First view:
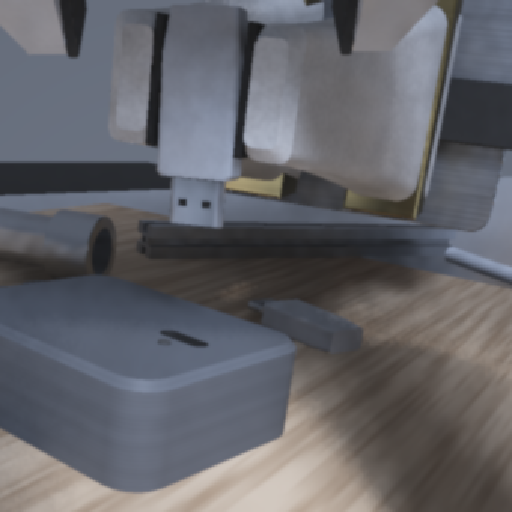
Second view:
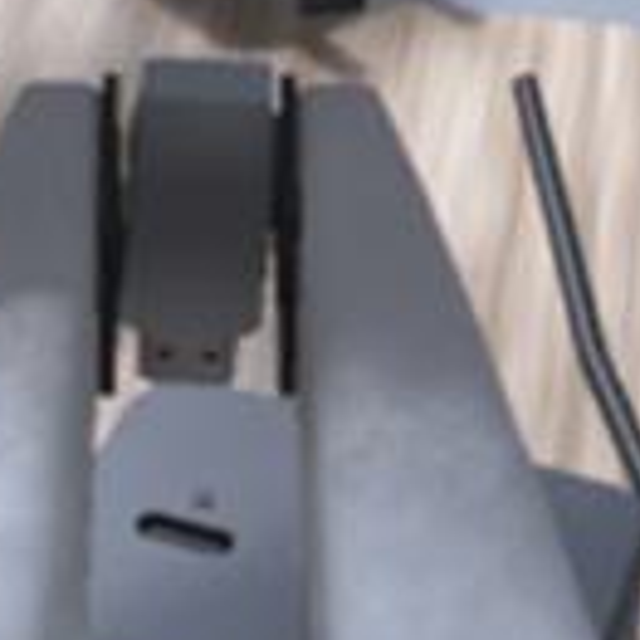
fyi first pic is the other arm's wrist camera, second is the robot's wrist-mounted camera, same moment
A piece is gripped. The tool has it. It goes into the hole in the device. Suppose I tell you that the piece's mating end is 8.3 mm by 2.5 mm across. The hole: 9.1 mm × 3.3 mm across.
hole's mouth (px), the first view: (184, 338)
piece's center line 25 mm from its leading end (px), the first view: (207, 44)
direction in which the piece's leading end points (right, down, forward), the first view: [-0.07, 0.96, 0.28]
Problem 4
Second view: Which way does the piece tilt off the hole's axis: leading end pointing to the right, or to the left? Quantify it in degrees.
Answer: left, 3°
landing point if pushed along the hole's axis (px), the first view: (183, 338)
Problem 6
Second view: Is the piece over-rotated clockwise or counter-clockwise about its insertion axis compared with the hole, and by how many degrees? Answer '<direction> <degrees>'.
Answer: counter-clockwise 21
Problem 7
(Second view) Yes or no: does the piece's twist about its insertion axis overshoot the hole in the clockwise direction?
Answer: No
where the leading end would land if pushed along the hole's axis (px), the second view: (184, 531)
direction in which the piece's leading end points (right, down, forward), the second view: [-0.06, 0.78, 0.63]
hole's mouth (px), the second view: (185, 533)
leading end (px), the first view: (195, 225)
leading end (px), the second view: (185, 375)
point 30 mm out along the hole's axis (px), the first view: (205, 138)
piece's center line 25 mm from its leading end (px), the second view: (204, 130)
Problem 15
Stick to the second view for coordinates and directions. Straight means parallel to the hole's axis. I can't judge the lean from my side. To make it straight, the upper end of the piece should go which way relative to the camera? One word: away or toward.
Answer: away
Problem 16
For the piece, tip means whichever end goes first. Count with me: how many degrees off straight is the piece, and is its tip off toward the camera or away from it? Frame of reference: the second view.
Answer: 2 degrees, away from the camera.
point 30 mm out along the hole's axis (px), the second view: (186, 256)
